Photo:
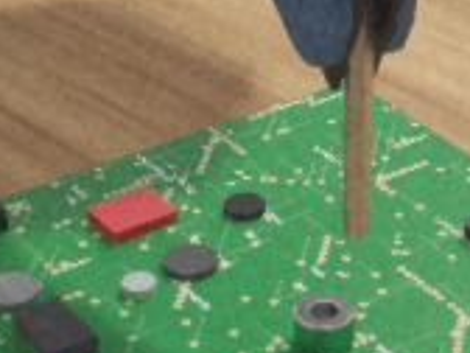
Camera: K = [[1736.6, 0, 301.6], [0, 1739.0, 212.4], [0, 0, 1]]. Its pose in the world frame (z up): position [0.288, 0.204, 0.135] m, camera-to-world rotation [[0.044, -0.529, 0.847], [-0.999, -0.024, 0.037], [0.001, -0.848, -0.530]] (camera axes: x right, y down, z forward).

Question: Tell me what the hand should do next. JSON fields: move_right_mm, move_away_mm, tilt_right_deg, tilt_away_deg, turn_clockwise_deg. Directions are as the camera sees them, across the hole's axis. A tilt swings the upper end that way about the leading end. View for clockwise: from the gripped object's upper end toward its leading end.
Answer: {"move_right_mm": -3.9, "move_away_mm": -1.7, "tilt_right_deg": 0, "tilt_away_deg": 0, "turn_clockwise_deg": -13}
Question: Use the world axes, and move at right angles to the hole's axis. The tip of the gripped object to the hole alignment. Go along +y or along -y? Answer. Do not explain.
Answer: +y
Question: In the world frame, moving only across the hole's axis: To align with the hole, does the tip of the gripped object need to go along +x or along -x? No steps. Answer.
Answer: -x
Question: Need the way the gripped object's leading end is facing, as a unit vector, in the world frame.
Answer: [0.01, 0.00, -1.00]
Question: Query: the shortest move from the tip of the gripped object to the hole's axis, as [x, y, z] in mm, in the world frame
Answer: [-1.7, 3.9, 0.0]
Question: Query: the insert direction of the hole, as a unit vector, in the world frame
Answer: [0.00, 0.00, -1.00]
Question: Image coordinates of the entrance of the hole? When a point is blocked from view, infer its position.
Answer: (324,309)
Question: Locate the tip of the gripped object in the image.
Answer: (356,233)
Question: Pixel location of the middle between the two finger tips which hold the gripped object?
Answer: (369,41)
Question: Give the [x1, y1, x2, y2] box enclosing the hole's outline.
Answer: [308, 300, 339, 317]
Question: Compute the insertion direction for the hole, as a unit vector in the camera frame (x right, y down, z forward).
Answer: [0.00, 0.85, 0.53]
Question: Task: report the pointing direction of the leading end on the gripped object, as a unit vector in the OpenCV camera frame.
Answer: [0.00, 0.84, 0.54]
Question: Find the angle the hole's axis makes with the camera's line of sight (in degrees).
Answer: 55 degrees
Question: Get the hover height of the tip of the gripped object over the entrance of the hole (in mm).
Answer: 10 mm
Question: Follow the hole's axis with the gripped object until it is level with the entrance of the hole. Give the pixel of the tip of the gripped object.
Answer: (354,302)
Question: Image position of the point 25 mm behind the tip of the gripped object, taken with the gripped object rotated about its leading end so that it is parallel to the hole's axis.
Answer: (359,53)
